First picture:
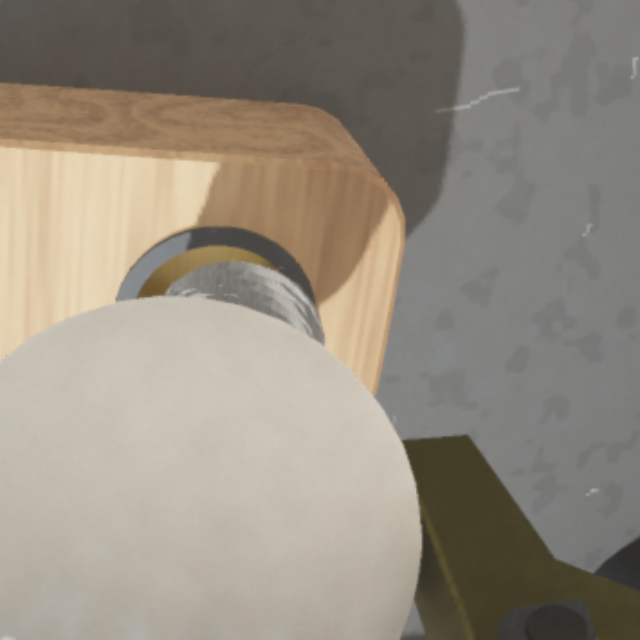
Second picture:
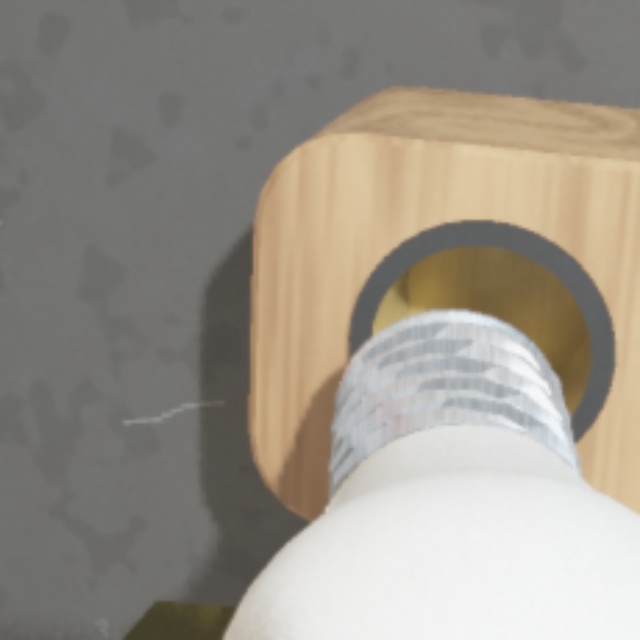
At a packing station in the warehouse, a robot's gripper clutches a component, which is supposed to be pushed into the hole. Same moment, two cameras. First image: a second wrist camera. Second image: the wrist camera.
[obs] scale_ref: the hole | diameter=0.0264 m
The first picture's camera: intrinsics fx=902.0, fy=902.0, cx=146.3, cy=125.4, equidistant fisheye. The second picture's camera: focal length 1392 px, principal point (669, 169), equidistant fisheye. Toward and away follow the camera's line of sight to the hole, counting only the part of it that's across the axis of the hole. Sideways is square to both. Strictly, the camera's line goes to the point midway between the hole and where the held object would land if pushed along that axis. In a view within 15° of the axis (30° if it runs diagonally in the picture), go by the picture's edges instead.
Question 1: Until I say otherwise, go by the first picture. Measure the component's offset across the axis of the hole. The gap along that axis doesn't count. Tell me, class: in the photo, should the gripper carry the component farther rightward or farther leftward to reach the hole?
It should carry it farther leftward.
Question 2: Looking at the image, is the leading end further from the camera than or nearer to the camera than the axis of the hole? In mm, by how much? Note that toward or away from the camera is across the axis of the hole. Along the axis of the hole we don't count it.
nearer, 2.2 mm
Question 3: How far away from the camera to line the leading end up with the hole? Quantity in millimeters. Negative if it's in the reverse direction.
+2.2
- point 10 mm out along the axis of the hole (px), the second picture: (470, 382)
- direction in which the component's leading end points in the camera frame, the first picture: [0.20, -0.10, 0.97]
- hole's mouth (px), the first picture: (215, 323)
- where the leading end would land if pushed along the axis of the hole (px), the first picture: (231, 308)
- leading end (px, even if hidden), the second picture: (447, 407)
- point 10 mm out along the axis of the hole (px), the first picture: (219, 354)
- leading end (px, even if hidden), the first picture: (236, 343)
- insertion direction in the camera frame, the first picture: [0.02, -0.25, 0.97]
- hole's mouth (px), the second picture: (480, 353)
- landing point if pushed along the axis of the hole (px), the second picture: (461, 372)
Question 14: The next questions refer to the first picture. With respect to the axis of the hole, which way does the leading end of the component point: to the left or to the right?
right
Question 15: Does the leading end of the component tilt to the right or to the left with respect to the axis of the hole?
right
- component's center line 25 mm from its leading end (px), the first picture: (213, 412)
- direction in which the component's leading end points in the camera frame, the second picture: [-0.19, -0.34, 0.92]
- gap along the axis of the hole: 11.4 mm
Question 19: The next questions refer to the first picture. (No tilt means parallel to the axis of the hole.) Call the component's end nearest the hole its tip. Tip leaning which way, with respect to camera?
Away from the camera.
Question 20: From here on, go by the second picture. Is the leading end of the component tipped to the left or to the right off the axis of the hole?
left
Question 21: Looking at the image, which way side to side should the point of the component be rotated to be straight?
Right
